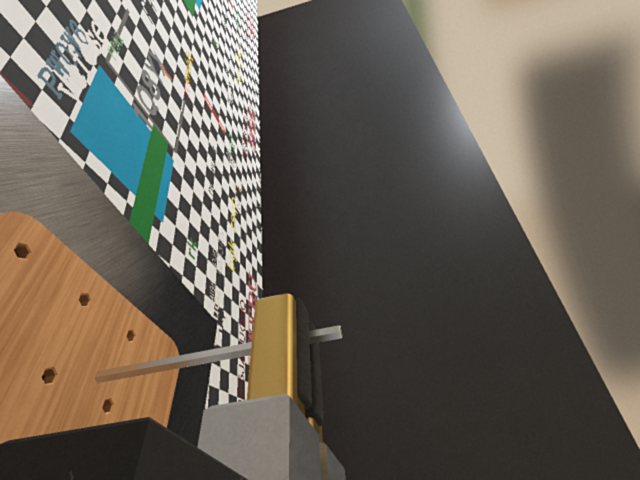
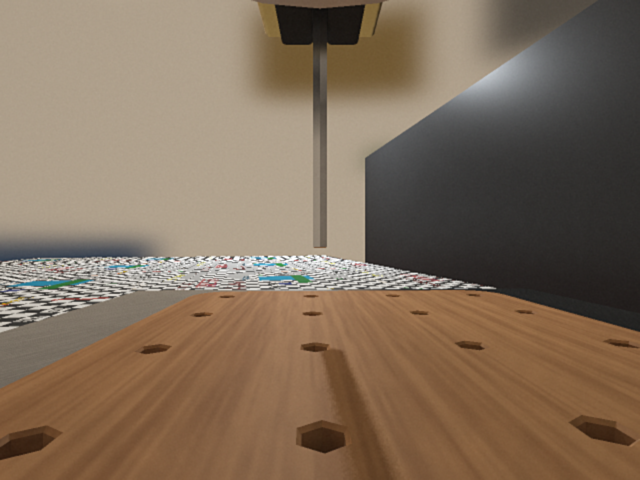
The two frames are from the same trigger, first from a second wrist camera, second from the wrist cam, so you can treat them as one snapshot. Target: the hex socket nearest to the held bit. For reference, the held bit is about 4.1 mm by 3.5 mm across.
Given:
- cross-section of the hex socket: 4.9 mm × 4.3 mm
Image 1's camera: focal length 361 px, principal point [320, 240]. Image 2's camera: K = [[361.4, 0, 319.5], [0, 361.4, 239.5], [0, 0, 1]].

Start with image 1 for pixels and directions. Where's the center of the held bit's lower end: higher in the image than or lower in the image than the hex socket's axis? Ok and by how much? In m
Lower, 0.0031 m
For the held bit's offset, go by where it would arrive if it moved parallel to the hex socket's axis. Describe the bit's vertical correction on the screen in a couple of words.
Move it up
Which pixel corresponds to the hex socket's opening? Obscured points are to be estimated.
[49, 376]
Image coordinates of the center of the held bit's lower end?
[98, 377]
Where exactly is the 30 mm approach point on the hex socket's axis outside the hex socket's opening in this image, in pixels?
[135, 359]
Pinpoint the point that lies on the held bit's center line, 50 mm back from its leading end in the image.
[251, 348]
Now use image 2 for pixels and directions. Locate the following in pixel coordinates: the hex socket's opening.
[312, 313]
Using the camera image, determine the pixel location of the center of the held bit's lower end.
[319, 247]
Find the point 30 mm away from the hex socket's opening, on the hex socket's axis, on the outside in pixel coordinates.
[312, 196]
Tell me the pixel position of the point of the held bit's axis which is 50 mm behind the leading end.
[319, 47]
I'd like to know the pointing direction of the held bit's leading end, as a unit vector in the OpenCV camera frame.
[0.00, 1.00, 0.00]
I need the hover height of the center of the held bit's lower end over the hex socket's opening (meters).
0.0170 m
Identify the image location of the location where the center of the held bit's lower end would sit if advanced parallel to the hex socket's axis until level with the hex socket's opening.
[319, 315]
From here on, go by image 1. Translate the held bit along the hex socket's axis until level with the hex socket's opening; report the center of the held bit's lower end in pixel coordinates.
[50, 386]
